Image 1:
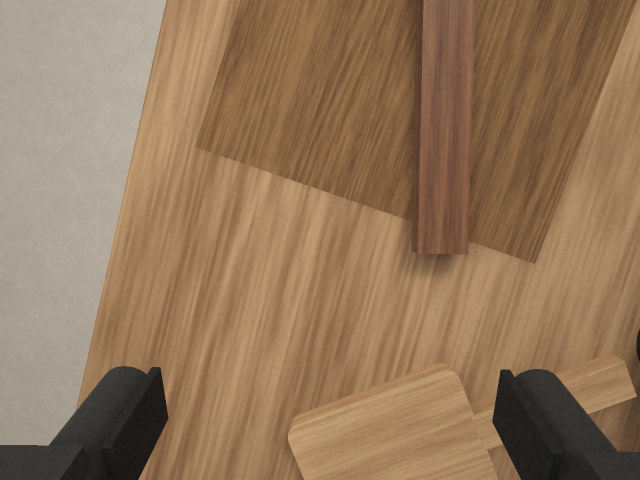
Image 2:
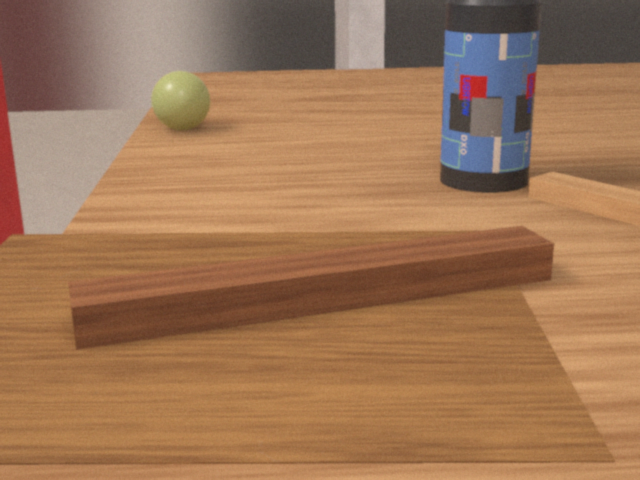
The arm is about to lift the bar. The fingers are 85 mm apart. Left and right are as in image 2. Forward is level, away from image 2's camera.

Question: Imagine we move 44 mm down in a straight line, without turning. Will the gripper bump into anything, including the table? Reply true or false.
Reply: false
